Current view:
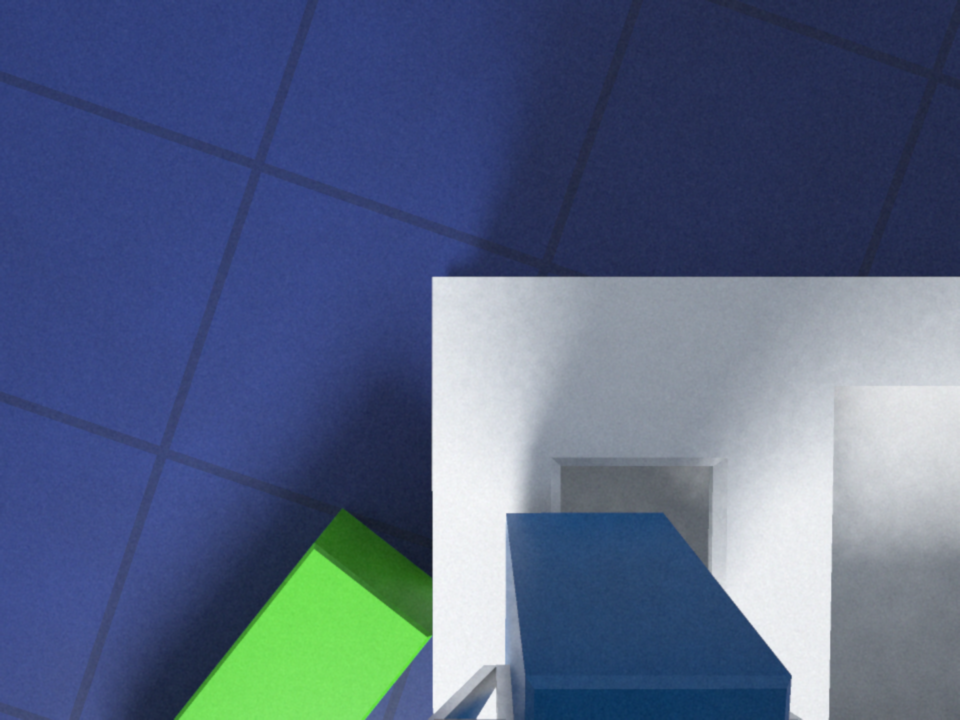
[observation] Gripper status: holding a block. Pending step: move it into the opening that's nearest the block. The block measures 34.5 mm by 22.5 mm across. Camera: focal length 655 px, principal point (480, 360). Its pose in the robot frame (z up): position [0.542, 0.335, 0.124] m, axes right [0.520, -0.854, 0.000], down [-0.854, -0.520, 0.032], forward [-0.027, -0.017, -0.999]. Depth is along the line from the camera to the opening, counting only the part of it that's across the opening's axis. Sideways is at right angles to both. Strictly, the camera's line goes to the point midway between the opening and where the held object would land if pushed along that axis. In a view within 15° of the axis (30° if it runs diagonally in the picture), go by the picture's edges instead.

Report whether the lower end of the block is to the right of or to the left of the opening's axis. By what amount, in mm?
Left, 10 mm
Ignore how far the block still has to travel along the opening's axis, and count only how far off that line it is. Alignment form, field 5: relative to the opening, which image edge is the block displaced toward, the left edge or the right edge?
Left edge
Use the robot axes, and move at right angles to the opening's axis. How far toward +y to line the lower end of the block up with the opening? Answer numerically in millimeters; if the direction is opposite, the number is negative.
-5
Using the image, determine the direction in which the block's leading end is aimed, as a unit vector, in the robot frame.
[0.08, 0.05, -1.00]
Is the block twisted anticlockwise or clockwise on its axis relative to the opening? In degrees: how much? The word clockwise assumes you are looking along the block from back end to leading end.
0°
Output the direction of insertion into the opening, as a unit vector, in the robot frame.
[0.00, 0.00, -1.00]
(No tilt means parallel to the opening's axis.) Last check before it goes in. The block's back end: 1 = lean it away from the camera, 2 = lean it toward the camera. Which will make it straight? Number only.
2
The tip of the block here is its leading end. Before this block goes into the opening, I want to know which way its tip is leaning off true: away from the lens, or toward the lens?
Toward the lens
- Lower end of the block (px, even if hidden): (581, 624)
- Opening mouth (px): (638, 584)
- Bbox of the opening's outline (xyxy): [561, 468, 716, 699]
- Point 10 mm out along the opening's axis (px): (656, 611)
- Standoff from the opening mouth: 3 mm
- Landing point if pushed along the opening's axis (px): (578, 616)
